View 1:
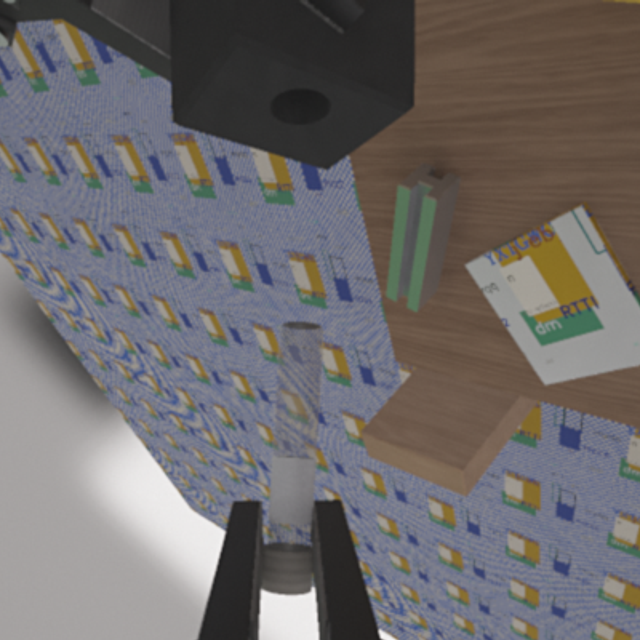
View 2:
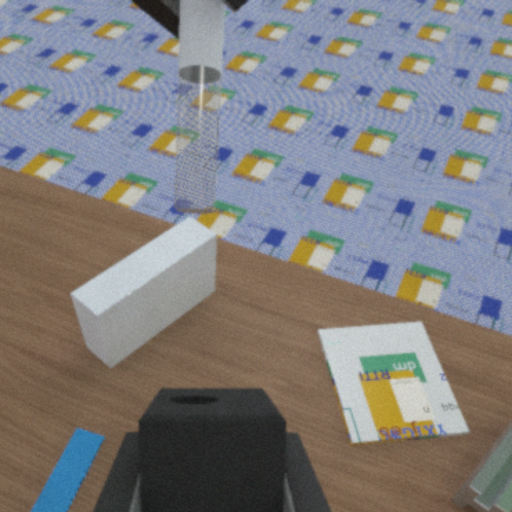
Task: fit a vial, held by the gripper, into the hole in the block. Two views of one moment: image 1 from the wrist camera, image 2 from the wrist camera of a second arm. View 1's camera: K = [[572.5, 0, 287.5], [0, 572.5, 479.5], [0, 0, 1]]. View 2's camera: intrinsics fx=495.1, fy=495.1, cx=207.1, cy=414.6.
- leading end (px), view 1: [301, 325]
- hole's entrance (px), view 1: [300, 107]
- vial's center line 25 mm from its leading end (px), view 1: [295, 441]
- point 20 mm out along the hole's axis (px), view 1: [300, 204]
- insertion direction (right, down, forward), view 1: [-0.01, -1.00, -0.05]
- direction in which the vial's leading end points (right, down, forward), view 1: [0.06, -1.00, -0.07]
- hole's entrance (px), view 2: [193, 399]
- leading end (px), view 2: [194, 211]
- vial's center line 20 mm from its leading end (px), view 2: [198, 117]
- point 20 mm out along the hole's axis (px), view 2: [193, 320]
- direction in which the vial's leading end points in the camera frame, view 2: [-0.05, 0.97, 0.25]
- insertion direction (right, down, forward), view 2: [0.00, 0.98, 0.20]
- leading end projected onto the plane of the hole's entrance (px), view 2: [195, 399]
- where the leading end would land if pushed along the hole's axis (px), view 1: [300, 109]
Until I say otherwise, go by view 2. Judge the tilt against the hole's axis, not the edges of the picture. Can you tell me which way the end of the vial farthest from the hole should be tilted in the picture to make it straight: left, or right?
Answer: Left
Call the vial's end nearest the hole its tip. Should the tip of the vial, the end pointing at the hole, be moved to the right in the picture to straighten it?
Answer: Yes
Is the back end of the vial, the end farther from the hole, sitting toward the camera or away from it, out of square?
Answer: Toward the camera
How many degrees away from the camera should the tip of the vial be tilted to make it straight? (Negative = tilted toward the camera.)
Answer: -3°
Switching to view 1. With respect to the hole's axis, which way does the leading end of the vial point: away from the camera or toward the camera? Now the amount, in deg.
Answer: toward, 1°
